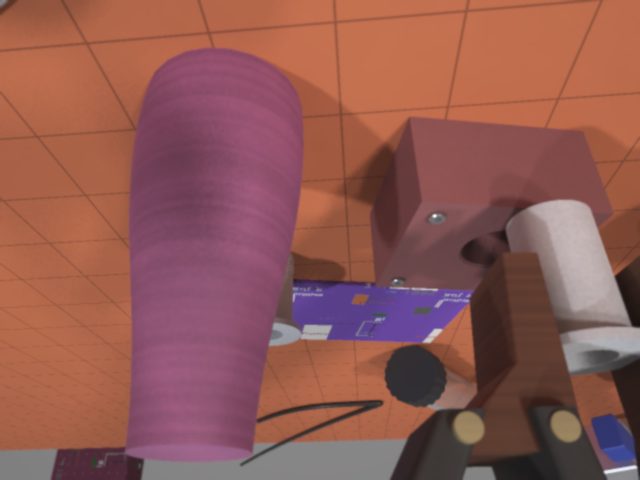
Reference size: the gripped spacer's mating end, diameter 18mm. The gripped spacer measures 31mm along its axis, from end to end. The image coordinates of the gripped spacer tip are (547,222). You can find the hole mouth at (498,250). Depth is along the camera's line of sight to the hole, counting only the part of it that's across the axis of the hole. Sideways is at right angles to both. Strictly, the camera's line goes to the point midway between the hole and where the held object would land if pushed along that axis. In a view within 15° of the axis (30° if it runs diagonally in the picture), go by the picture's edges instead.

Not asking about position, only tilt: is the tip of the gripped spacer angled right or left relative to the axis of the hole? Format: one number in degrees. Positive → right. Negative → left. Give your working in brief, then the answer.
Tip at (547,222)
30 mm back along its center line: (585,351)
If it were straight, that would be at (585,351)
The difference has a component of 0.0 px right
At about 5.65 px/mm, that's 0.0 / 5.65 = 0.0 mm
Its back end leans asin(0.0 / 30) = 0° that way
Answer: 0
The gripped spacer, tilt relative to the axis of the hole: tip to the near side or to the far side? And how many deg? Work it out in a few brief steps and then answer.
If it were straight, the gripped spacer would be seen about 61° from end-on
It's seen about 61° from end-on
Its back end leans 61 - 61 = 0°
Answer: 0°
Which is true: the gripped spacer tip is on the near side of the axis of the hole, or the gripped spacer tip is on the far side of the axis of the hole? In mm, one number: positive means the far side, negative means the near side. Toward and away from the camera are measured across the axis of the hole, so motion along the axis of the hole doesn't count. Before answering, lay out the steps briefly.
Tip at (547,222), hole at (498,250)
Gap along the axis ≈ 6.5 mm
Pushed straight in, it lands at (540,199)
Its miss has a component of 40.1 px to the near side
Scale that way ≈ 1.92 px/mm
Offset = 40.1 / 1.92 = 20.9 mm
Answer: -20.9
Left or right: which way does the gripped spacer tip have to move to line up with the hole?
left
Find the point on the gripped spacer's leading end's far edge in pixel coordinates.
(550,240)
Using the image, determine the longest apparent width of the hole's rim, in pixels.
77
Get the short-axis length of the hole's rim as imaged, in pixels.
33
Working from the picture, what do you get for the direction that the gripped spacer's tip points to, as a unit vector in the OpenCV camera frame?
[-0.01, -0.86, 0.51]
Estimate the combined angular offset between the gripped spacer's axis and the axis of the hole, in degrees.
0
